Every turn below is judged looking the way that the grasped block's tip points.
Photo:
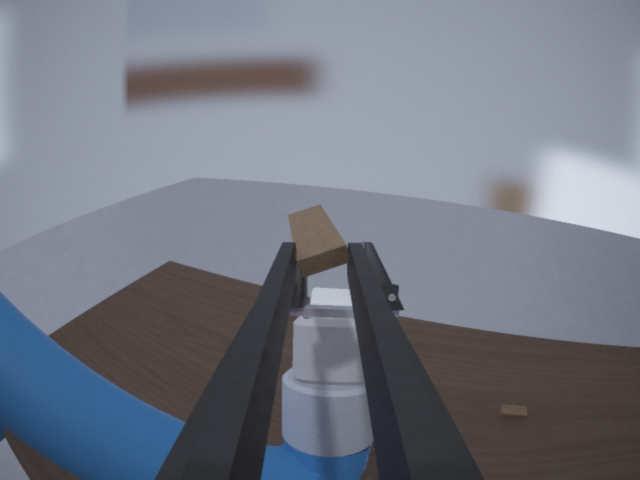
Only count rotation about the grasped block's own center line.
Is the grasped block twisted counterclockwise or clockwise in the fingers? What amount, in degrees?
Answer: 17° counterclockwise

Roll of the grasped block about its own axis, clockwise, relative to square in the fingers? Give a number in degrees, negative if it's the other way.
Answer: -17
